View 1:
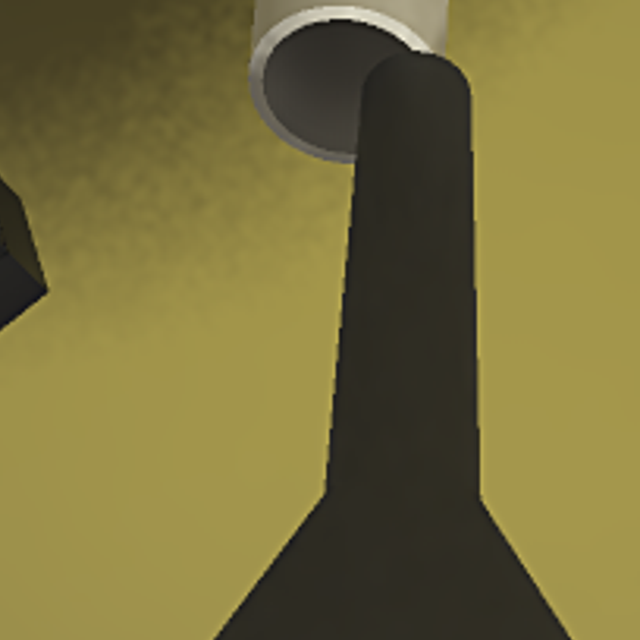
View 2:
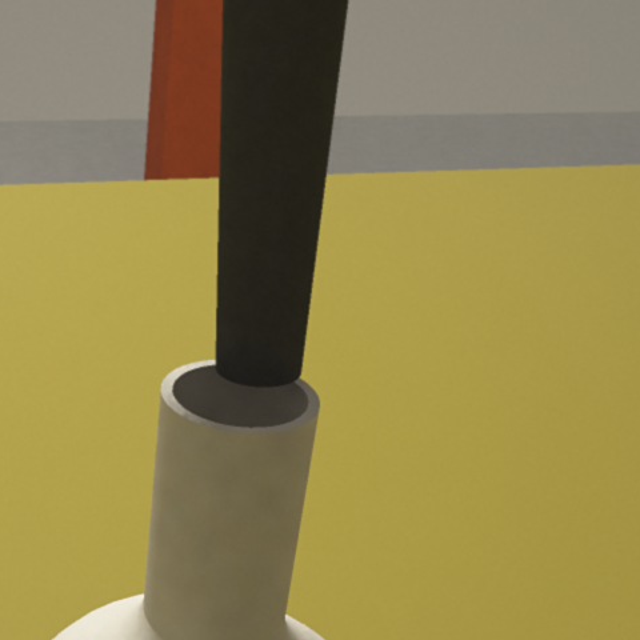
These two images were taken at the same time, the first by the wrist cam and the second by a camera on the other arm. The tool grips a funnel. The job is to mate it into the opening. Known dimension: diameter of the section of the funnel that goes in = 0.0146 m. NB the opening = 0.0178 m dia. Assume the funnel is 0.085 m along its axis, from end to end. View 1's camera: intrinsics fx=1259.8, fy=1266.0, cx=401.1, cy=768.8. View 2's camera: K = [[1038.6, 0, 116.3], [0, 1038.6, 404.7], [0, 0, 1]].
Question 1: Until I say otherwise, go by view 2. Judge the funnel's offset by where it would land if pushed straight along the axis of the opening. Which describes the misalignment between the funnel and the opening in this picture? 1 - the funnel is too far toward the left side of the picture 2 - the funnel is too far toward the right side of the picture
2

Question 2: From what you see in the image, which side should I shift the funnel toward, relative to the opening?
The left

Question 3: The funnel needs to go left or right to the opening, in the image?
Left

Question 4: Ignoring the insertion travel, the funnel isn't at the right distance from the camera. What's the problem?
It's too far from the camera.

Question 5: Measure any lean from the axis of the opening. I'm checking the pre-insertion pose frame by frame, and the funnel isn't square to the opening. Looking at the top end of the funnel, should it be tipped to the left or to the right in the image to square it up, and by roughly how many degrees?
To the right, about 2.9°

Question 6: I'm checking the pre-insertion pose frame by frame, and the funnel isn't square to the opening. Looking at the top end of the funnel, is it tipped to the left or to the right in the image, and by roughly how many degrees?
To the left, about 2.9°
